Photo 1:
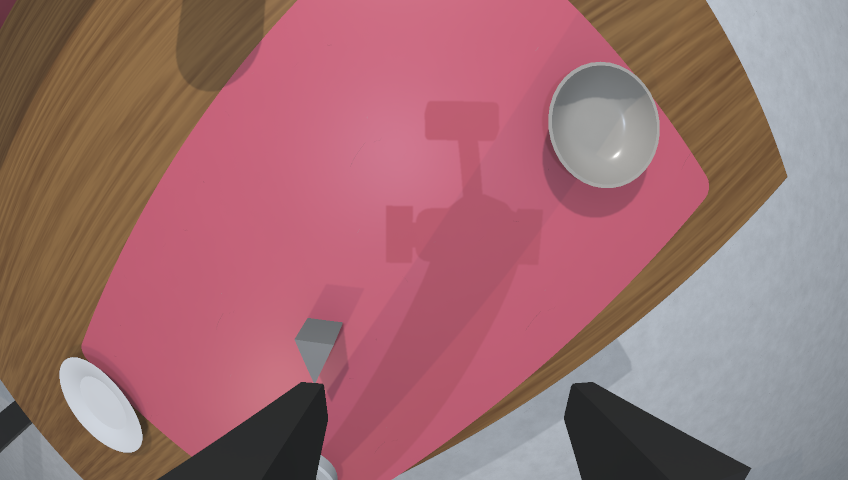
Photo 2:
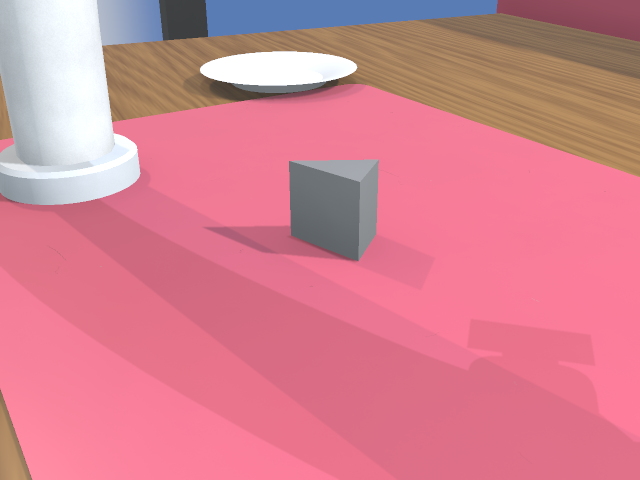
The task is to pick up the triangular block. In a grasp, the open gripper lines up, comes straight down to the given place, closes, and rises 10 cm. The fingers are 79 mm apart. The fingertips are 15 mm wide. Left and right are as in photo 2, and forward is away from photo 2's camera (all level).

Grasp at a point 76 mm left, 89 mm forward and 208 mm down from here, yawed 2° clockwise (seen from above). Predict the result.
A finger hits the triangular block on the way in.
